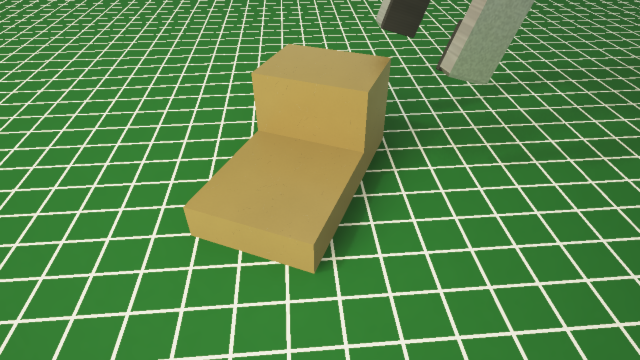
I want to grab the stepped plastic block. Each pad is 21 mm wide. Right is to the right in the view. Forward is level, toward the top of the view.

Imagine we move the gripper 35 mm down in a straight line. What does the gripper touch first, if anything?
Nothing
